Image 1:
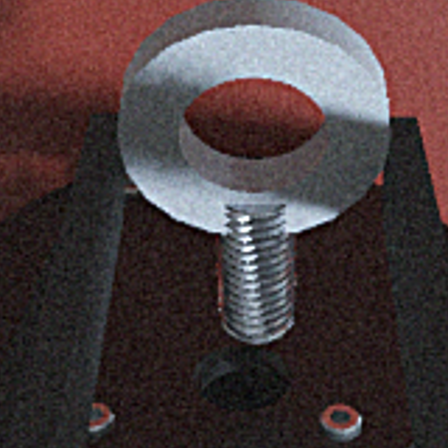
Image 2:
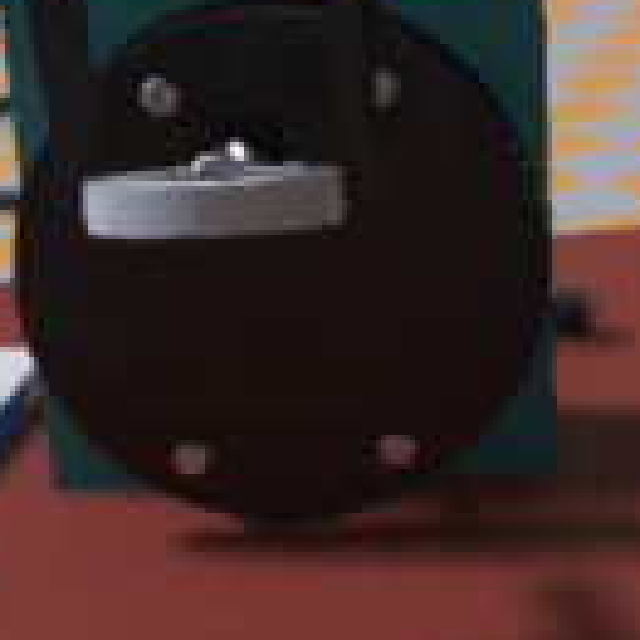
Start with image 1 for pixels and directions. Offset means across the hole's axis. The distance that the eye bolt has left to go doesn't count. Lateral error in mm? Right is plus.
1.8 mm
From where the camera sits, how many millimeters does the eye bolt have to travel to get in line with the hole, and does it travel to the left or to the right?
1.8 mm, to the left
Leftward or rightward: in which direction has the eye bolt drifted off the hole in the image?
Rightward
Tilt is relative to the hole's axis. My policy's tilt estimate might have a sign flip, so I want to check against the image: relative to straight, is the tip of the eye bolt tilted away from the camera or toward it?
The tip is tilted away from the camera.
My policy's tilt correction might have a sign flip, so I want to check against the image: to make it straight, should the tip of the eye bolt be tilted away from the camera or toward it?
The tip should be tilted toward the camera.
